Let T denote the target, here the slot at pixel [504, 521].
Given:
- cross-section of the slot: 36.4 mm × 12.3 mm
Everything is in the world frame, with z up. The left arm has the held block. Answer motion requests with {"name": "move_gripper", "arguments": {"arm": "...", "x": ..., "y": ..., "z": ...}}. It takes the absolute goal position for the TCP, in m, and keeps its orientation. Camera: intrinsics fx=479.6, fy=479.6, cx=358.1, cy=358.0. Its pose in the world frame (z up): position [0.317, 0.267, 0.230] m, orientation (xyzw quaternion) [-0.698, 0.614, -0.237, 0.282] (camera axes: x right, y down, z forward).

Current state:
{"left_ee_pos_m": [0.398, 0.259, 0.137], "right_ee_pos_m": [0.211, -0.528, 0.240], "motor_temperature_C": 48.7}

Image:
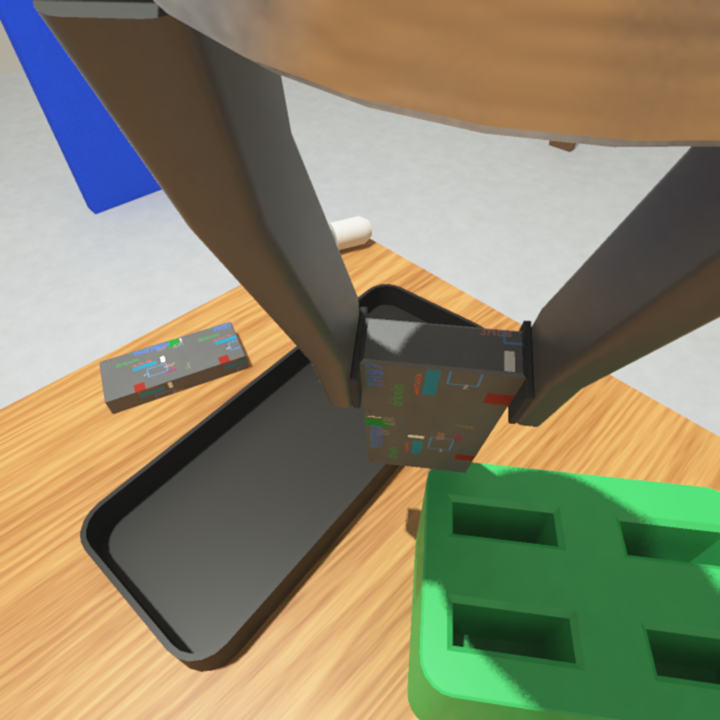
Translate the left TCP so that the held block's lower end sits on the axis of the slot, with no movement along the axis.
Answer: {"name": "move_gripper", "arguments": {"arm": "left", "x": 0.379, "y": 0.226, "z": 0.137}}
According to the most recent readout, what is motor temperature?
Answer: 48.7 C
